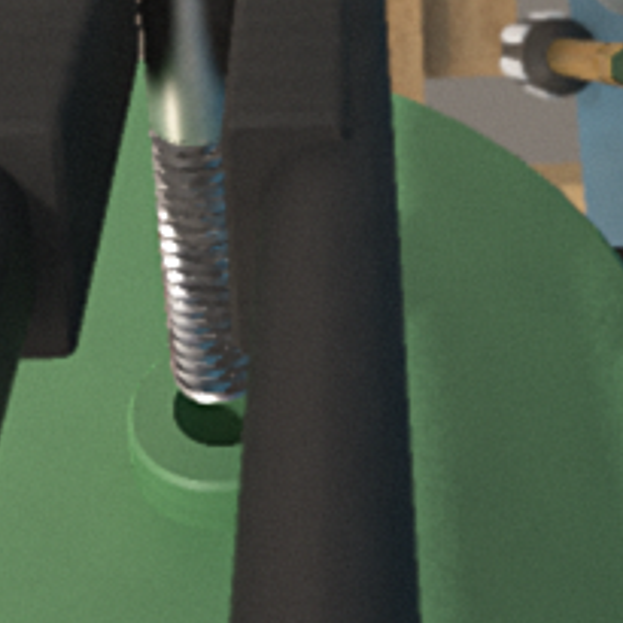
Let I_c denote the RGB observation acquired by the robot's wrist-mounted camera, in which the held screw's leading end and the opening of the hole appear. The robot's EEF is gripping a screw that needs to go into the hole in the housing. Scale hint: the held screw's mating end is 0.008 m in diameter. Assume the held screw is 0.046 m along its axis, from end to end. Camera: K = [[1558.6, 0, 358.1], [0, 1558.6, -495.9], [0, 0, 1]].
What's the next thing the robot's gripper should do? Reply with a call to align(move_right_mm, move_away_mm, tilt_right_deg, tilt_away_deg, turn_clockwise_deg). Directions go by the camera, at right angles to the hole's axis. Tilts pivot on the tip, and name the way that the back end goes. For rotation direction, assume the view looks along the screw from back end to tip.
align(0.1, -0.1, 0, 0, 0)
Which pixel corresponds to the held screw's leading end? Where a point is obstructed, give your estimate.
(222, 366)
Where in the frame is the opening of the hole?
(227, 402)
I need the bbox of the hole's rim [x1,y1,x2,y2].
[172, 359, 281, 447]
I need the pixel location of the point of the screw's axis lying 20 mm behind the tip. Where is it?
(204, 141)
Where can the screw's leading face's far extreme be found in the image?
(219, 329)
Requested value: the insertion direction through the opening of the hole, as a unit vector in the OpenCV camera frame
[0.05, 0.97, 0.24]
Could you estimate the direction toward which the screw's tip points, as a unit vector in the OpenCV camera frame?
[0.05, 0.97, 0.24]
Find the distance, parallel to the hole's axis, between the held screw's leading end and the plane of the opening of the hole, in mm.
3.2 mm
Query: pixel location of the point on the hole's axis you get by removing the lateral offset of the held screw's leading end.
(224, 367)
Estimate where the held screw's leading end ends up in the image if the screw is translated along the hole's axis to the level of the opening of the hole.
(225, 401)
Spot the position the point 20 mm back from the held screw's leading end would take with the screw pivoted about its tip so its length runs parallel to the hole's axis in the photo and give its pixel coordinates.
(204, 141)
